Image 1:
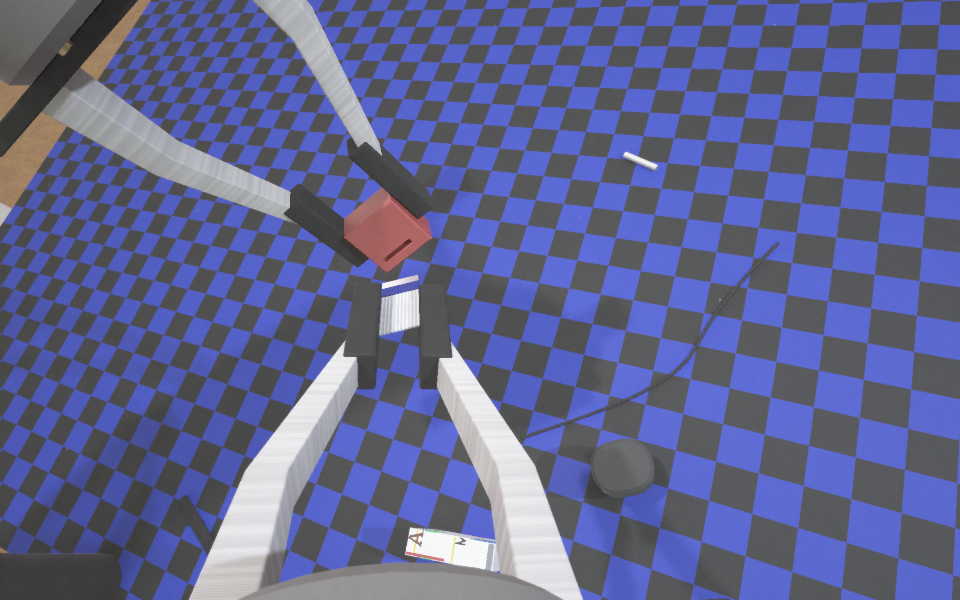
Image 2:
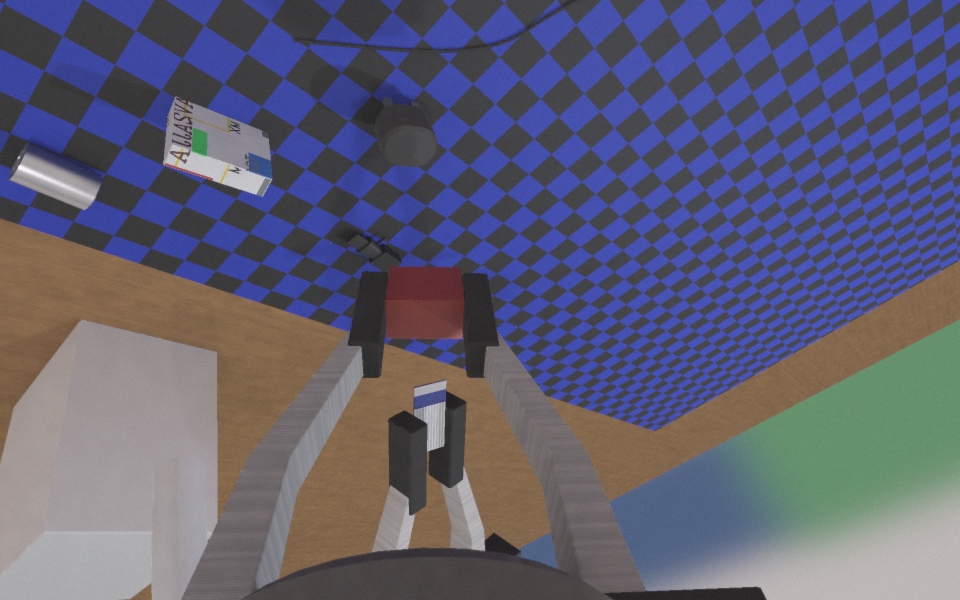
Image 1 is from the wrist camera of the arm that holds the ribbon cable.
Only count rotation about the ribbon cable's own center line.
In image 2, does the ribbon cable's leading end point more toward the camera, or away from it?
toward

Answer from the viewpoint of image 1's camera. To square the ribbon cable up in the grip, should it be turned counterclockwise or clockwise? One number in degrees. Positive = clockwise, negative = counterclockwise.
+18

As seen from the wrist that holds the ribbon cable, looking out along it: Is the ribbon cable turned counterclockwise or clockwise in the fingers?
counterclockwise
